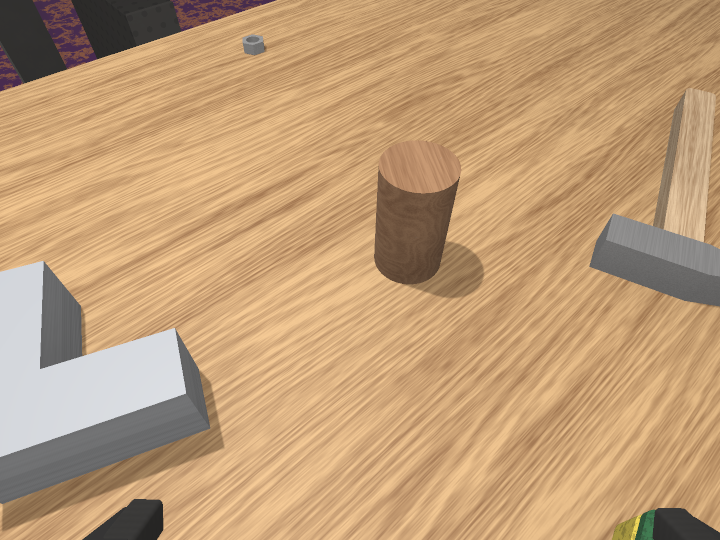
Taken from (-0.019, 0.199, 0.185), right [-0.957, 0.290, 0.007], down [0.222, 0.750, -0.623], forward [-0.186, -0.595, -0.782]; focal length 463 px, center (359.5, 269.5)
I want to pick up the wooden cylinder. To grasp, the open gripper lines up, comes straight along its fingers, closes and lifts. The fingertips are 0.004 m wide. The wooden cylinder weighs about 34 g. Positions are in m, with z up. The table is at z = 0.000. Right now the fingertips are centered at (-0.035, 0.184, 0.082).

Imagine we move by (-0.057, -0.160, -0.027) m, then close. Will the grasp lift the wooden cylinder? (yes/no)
no
